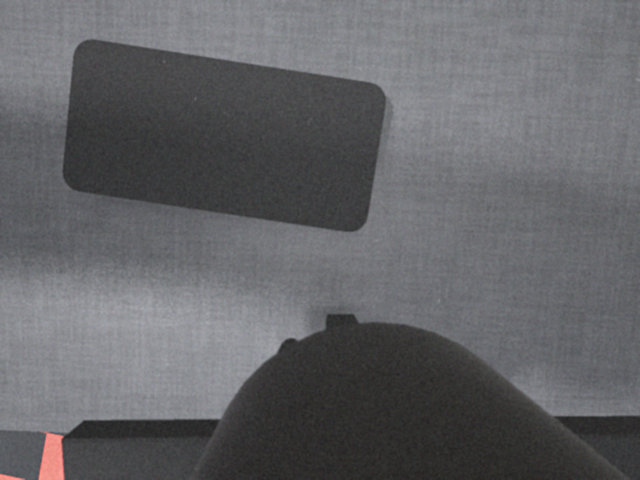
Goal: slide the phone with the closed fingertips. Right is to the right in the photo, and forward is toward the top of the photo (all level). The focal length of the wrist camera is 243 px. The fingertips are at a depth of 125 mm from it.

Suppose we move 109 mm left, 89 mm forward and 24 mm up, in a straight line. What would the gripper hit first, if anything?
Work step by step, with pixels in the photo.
Path of the gripper's tip: (340, 324) to (73, 129)
Height above the table: 5 mm to 29 mm
Nothing is in the way.
Answer: Nothing
